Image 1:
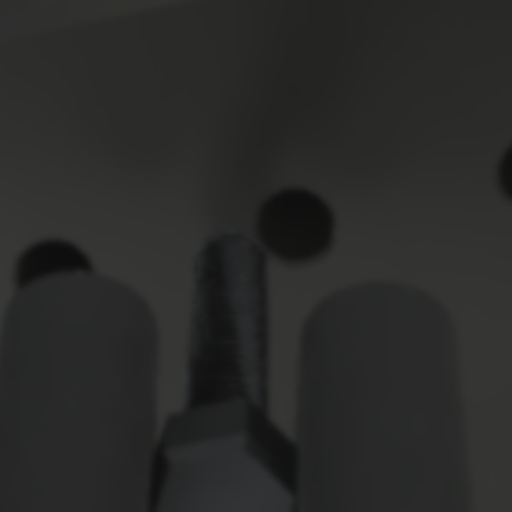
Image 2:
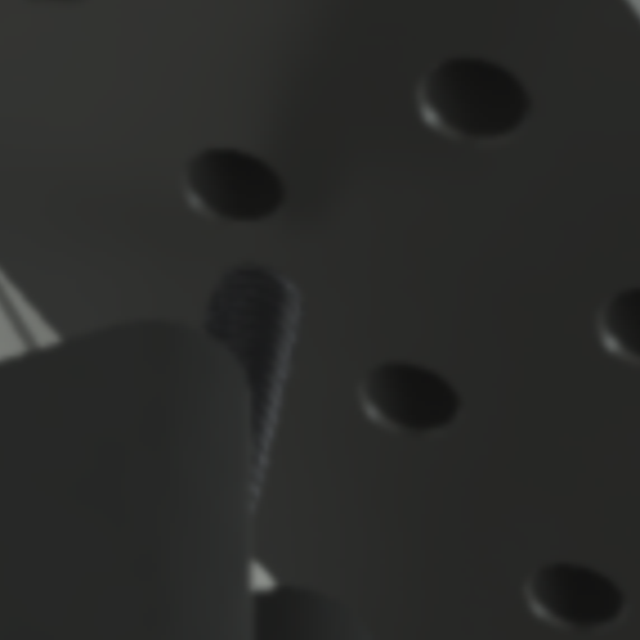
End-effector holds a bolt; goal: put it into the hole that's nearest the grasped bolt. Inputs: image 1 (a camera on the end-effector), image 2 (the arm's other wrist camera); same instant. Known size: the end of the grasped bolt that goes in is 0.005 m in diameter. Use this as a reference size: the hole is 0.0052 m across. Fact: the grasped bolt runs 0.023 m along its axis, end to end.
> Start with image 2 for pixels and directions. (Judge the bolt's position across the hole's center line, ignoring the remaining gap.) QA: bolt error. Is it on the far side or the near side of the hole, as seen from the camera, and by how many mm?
Far side, 3.0 mm

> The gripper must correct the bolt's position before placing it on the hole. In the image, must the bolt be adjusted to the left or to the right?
To the left

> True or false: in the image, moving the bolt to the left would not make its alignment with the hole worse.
True
